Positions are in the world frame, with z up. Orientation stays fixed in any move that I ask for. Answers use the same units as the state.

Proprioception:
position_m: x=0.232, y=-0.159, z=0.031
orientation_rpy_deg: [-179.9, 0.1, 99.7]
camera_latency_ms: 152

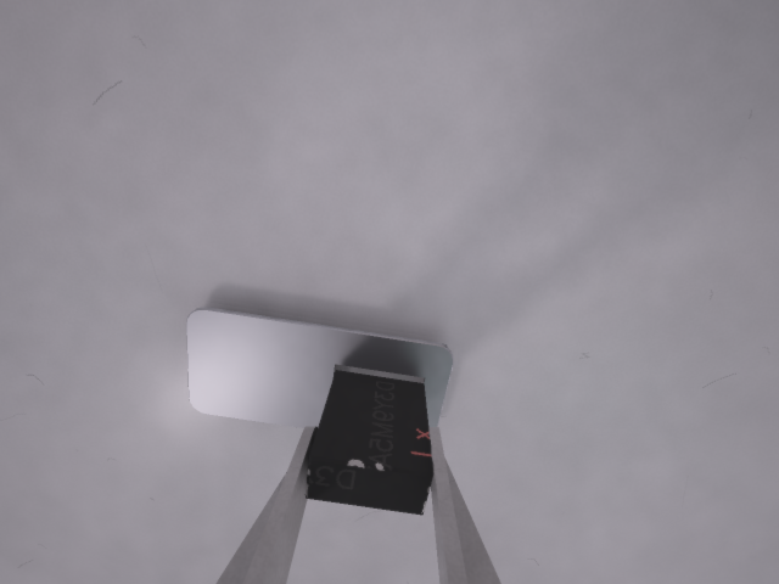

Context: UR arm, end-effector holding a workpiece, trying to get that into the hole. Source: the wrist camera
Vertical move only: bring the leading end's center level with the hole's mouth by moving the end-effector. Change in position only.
x=0.000, y=0.000, z=-0.002
